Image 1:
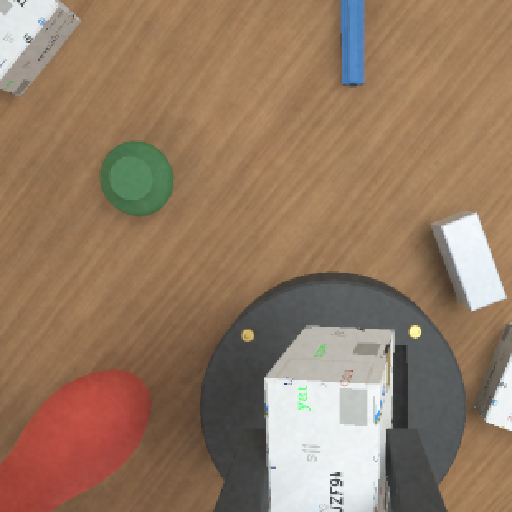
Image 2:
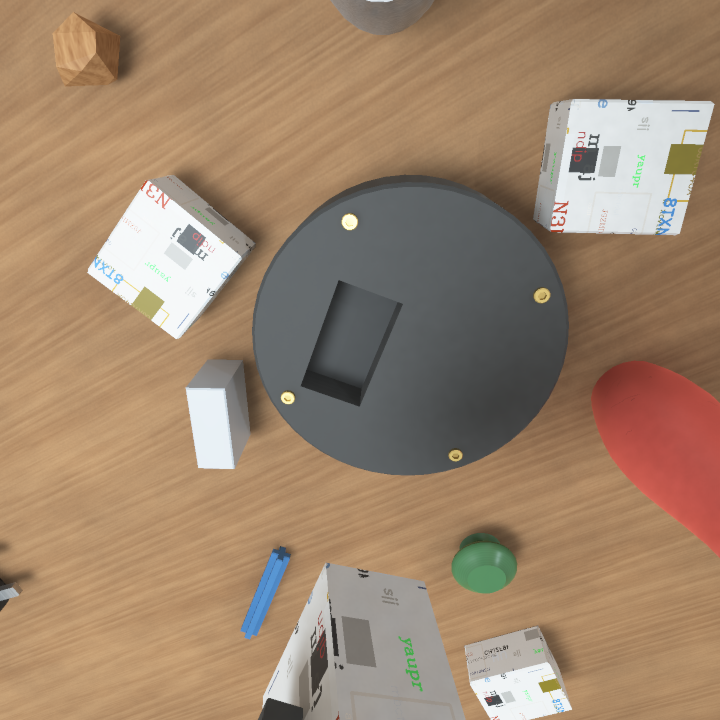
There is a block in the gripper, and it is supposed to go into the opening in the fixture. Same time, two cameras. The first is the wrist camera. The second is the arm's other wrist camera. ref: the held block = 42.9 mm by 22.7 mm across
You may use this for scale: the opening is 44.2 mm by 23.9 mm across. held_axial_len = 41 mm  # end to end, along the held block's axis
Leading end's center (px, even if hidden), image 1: (349, 405)
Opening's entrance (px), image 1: (379, 396)
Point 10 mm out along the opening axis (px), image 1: (381, 404)
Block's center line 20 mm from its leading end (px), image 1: (337, 438)
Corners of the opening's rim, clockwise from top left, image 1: (350, 346), (407, 345), (407, 445), (352, 446)
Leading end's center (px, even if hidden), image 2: (340, 637)
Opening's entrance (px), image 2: (349, 346)
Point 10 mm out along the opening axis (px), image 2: (347, 357)
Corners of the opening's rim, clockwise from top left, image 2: (338, 280), (403, 303), (359, 406), (300, 386)
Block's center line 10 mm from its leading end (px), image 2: (344, 680)
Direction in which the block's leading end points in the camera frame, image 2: [-0.13, -0.42, 0.90]
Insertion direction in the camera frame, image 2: [0.05, -0.41, 0.91]
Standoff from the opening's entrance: 92.5 mm
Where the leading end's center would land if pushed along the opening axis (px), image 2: (360, 423)
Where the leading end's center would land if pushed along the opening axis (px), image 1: (342, 330)
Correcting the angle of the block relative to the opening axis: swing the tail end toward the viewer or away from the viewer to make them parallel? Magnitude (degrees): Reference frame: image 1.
Toward, 1.4 degrees
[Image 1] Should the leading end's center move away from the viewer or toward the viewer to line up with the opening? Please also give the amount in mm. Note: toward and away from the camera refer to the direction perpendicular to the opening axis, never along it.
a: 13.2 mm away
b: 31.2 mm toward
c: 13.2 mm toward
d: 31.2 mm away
d
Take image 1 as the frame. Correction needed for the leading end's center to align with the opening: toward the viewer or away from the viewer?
Away
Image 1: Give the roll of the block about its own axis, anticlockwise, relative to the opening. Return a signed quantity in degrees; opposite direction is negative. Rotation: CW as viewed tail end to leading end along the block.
-1.3
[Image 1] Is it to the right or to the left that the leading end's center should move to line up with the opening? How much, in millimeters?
Right, 10.1 mm
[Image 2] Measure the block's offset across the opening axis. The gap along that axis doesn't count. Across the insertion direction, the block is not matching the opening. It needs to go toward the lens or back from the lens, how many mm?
Toward the lens, 31.8 mm.
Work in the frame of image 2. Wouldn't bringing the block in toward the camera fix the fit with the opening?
Yes
